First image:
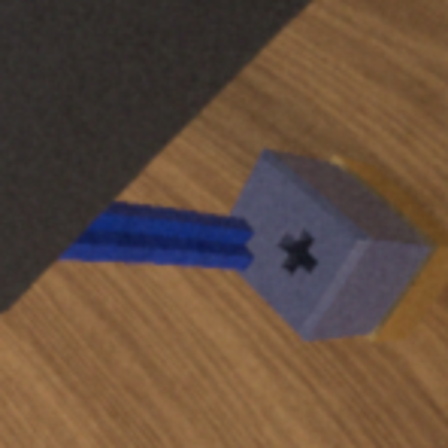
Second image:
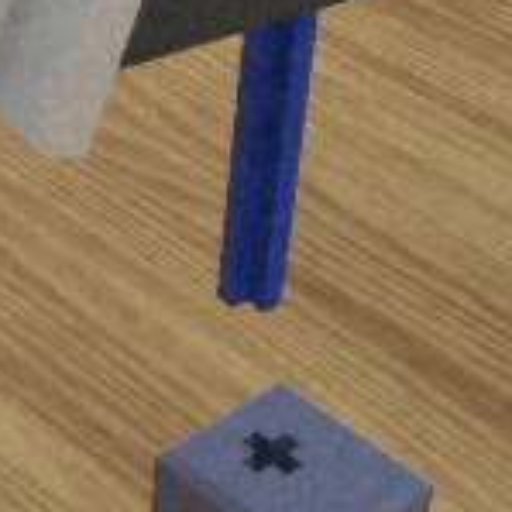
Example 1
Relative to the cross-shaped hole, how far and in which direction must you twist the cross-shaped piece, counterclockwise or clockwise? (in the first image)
Twist it 9.1° counterclockwise.

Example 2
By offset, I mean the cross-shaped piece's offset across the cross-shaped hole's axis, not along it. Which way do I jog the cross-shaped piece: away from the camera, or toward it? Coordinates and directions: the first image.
away

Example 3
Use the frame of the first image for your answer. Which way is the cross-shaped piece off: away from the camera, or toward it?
toward

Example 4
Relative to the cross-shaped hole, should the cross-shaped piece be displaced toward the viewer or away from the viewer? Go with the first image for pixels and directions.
Away from the viewer

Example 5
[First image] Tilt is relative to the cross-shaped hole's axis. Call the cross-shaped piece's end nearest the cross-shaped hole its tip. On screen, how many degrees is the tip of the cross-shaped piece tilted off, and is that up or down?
3.2°, down

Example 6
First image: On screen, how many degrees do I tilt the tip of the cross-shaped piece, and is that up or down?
3.2°, up

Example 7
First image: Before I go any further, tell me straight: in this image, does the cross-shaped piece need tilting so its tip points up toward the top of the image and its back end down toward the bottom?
Yes

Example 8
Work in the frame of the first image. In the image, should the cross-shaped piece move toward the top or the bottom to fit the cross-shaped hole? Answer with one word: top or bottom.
bottom

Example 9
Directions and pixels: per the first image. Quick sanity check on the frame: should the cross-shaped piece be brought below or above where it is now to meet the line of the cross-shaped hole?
Below

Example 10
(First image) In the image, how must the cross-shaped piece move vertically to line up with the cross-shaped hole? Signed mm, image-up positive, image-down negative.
-1 mm
